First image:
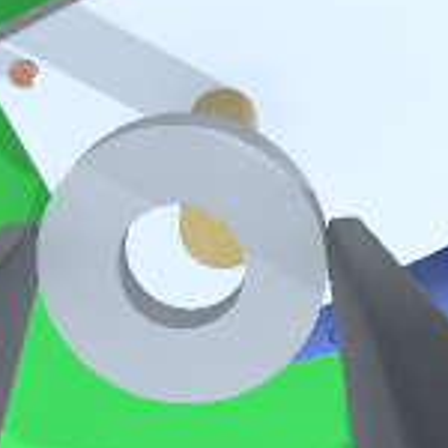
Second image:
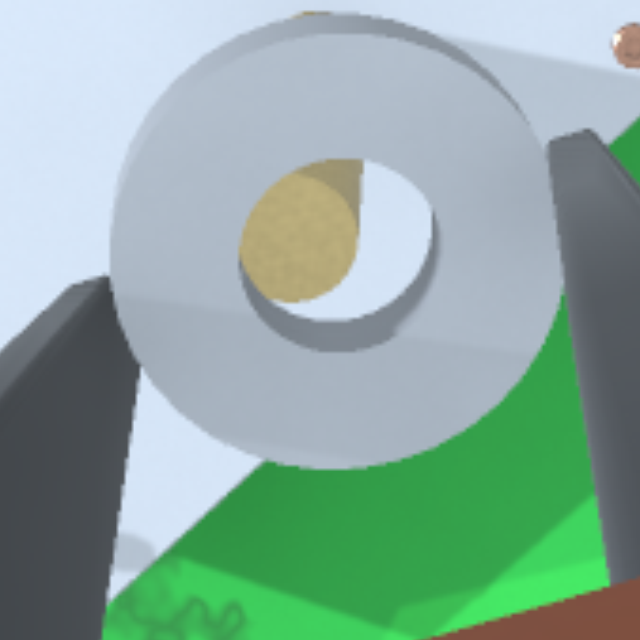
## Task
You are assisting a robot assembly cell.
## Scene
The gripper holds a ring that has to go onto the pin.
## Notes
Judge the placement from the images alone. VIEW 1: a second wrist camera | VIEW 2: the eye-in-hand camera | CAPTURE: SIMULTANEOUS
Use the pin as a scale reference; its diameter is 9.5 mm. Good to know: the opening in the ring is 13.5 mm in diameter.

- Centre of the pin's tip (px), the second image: (290,238)
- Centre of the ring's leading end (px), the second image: (334,227)
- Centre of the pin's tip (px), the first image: (222,228)
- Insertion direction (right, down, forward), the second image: [-0.01, -0.27, 0.96]
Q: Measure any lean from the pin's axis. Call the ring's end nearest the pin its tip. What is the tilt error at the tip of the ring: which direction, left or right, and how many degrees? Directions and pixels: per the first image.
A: Right, 6°
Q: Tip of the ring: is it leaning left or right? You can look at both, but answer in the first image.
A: Right.
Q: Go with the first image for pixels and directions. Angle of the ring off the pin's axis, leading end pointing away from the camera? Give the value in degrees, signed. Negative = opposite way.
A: 1
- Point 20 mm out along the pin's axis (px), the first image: (221,292)
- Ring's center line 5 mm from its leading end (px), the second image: (339,251)
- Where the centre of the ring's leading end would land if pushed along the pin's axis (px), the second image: (335,210)
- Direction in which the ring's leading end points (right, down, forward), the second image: [-0.12, -0.25, 0.96]
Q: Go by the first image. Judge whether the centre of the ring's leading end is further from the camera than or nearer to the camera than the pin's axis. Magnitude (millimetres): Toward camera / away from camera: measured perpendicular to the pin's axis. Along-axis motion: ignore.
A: Further, 1.3 mm
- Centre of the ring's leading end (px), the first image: (188,249)
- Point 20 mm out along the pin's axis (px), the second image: (274,344)
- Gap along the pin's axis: 3.8 mm
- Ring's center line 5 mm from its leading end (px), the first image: (181,263)
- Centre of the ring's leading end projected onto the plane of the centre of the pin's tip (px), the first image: (189,237)
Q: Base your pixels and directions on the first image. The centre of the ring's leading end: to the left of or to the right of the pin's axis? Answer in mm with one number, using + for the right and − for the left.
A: -3.6
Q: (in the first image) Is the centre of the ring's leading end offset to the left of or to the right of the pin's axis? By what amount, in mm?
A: Left, 3.6 mm
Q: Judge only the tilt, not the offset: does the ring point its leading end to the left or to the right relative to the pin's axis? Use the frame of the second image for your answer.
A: Left
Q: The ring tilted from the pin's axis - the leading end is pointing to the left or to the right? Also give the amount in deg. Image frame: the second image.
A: Left, 6°
